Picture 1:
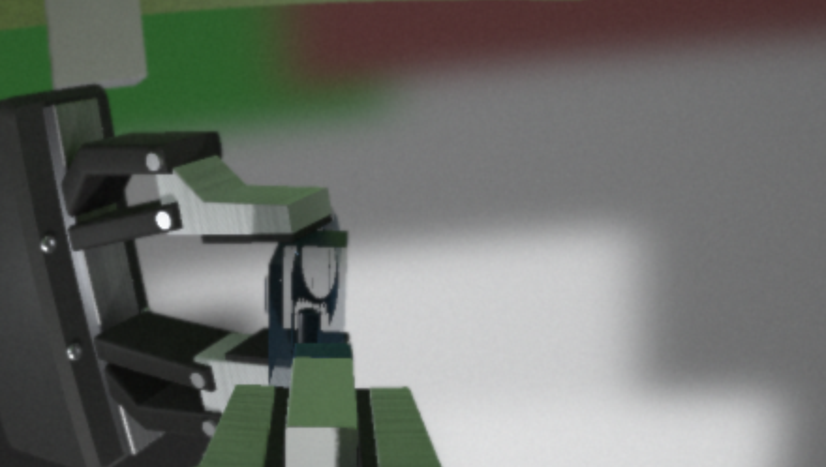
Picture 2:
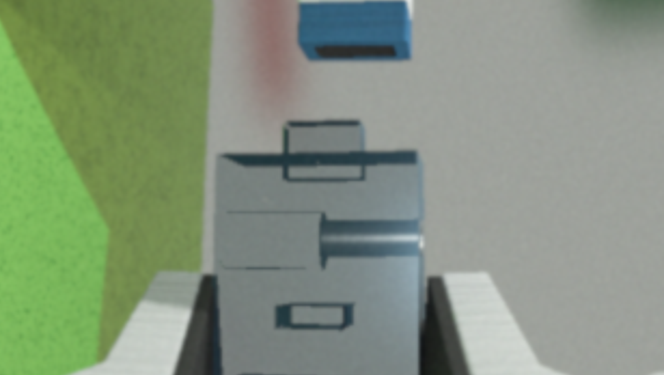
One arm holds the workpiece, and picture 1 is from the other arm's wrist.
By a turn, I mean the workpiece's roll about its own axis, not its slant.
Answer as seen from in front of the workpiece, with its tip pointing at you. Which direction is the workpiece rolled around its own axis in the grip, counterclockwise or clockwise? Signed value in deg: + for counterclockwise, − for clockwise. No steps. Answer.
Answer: -10
